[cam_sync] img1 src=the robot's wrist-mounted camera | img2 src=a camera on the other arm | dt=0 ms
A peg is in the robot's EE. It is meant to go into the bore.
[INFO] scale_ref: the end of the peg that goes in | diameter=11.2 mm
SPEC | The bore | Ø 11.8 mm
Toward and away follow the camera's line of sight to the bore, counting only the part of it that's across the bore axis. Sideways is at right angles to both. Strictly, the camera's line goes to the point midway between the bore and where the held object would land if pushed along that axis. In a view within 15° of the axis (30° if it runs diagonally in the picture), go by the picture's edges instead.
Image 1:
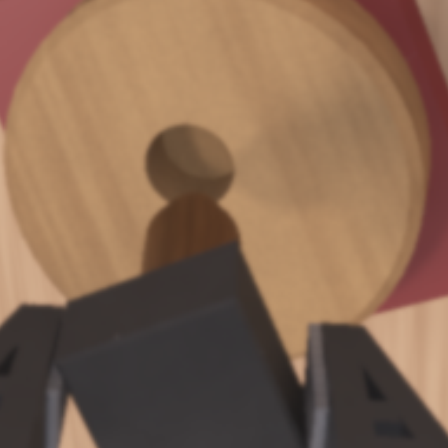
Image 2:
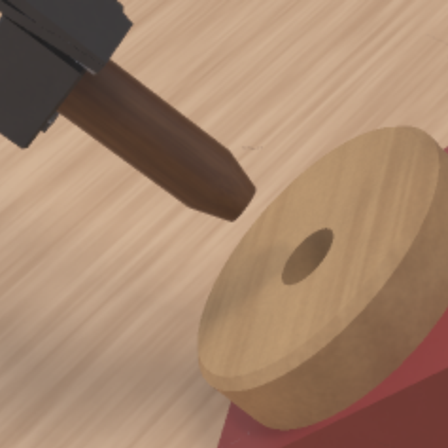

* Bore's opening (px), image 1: [189, 167]
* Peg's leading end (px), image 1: [194, 217]
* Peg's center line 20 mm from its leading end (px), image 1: [189, 295]
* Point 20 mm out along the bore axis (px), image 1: [153, 233]
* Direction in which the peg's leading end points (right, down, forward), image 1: [0.06, -0.30, 0.95]
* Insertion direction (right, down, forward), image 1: [0.24, -0.30, 0.92]
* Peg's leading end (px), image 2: [243, 204]
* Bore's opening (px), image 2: [307, 256]
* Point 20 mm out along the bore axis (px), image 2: [216, 175]
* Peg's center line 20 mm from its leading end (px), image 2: [137, 125]
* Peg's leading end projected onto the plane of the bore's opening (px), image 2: [298, 253]
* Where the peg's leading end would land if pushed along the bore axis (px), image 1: [214, 177]
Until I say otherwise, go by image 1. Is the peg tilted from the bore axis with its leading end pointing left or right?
Left
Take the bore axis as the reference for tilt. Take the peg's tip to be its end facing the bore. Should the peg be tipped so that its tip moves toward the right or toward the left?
Its tip should move toward the right.
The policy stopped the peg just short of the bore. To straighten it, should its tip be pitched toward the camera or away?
Its tip should be pitched toward the camera.
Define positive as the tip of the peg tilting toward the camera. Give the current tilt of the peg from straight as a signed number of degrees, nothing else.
-4
